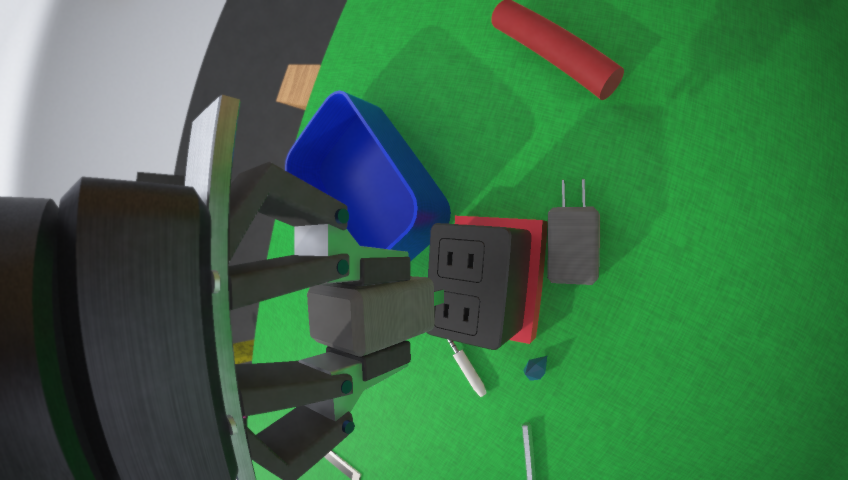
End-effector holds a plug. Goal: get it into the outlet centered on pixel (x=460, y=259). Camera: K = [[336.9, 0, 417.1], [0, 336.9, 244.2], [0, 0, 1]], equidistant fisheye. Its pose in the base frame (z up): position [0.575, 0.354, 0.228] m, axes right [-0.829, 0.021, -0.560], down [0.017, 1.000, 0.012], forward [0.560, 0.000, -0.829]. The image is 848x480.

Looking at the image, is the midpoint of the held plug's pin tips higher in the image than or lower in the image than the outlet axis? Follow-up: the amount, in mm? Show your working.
Tip at [432, 294], outlet at [460, 259]
Gap along the axis ≈ 25.8 mm
Pushed straight in, it lands at [456, 288]
Its miss has a component of 27.4 px down in the image
Scale that way ≈ 1.83 px/mm
Offset = 27.4 / 1.83 = 15.0 mm
Answer: lower, 15.0 mm
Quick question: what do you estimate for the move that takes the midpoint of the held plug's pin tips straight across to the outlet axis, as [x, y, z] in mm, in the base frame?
[-2.2, -15.7, 0.0]
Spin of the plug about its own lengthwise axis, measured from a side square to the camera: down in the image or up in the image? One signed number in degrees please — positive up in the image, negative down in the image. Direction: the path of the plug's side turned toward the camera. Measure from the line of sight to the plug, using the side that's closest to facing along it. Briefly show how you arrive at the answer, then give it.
Across its tip, its midline runs from [432, 288] to [432, 301]
Square to the camera, that would run from [430, 288] to [433, 301]
So it's rolled about 17° down in the image
Answer: -17
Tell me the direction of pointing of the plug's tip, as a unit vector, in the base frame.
[-0.06, -0.02, -1.00]
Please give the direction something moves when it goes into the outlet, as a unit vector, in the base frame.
[0.00, 0.00, -1.00]
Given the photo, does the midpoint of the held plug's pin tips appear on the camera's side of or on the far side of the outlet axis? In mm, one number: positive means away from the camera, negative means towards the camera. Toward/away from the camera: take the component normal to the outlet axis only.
+5.2
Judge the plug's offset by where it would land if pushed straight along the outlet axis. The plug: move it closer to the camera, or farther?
Closer
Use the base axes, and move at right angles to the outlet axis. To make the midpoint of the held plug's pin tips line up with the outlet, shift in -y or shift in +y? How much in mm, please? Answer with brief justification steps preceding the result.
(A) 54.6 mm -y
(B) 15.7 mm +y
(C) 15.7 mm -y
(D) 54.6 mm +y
Move down in the image ≈ -15.0 mm, along [-0.19, 0.98, 0.00]
Move away from the camera ≈ -5.2 mm, along [0.98, 0.19, 0.00]
y: -15.0 × 0.98 + -5.2 × 0.19 = -15.7 mm
Answer: C
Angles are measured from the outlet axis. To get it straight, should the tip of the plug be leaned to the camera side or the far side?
Lean it 4° to the far side.
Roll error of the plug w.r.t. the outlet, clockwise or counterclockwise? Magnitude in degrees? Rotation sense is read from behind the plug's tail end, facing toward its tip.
counterclockwise, 5°
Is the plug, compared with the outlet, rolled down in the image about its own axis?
no
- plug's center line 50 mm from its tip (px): [354, 314]
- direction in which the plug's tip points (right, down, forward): [0.61, -0.03, 0.79]
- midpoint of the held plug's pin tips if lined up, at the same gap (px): [435, 262]
